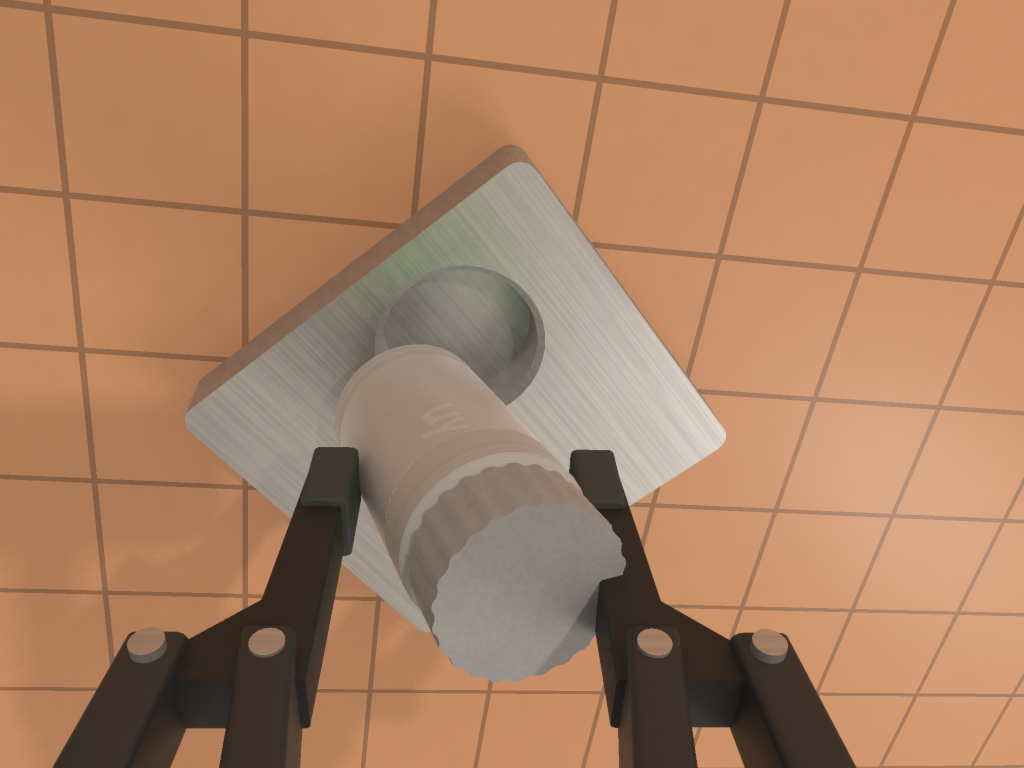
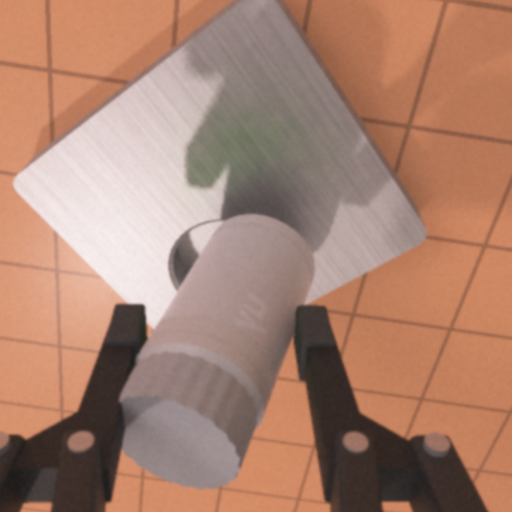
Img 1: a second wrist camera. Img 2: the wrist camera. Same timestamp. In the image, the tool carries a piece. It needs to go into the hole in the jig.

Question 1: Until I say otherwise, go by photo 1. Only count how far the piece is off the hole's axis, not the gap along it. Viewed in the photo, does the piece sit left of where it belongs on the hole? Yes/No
Yes
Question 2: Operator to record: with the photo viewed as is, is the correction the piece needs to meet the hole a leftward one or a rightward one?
Rightward
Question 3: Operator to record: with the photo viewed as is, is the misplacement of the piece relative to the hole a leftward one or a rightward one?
Leftward
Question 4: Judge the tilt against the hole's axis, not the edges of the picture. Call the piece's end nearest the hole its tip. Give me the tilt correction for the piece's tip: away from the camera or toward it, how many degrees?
Toward the camera, 5°
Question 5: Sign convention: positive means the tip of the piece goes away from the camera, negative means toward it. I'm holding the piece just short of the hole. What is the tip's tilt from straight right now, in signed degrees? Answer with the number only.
5
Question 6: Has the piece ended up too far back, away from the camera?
Yes
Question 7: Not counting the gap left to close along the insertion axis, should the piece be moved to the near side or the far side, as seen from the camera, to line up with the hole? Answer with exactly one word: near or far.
near
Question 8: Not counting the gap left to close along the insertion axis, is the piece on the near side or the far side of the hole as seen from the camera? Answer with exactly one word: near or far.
far
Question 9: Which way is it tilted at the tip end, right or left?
left
